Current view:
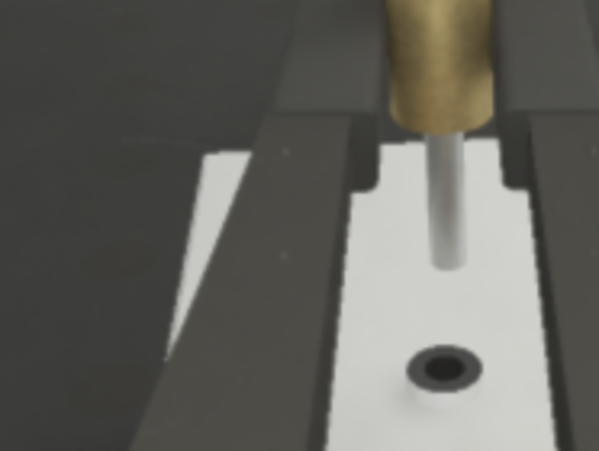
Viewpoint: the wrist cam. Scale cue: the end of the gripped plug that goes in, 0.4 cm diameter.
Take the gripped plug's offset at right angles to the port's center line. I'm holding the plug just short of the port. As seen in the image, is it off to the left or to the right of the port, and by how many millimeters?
To the right, 0.7 mm

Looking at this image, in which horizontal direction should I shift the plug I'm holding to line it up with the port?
To the left.

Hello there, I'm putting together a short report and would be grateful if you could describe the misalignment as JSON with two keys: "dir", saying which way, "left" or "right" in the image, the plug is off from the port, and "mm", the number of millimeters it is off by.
{"dir": "right", "mm": 0.7}

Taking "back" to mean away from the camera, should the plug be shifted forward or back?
forward
